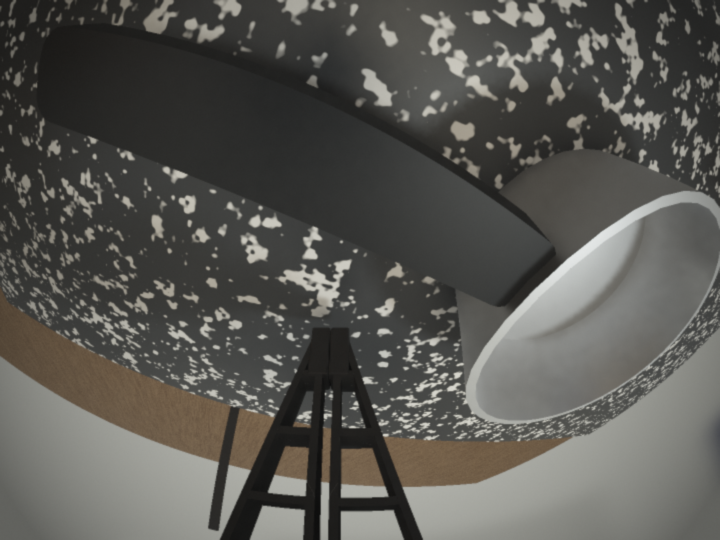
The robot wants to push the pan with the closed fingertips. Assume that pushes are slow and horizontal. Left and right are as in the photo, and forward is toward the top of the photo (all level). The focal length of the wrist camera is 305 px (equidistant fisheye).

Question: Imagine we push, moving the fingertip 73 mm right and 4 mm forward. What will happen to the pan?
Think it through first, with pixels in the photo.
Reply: The push goes from (331, 336) to (495, 325).
In the photo, it goes mostly right.
The center of mass is at (572, 281). Projected to the push's height, it's at (567, 274).
The push's line passes below the center of mass.
Pushing right, below the center of mass, turns it counterclockwise.
Answer: It slides, and turns counterclockwise by about 15° (seen from above).

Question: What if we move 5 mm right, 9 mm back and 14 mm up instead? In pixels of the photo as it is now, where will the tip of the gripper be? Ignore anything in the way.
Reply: (343, 376)

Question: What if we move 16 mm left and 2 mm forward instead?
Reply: (293, 333)

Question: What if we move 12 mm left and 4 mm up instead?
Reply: (304, 344)
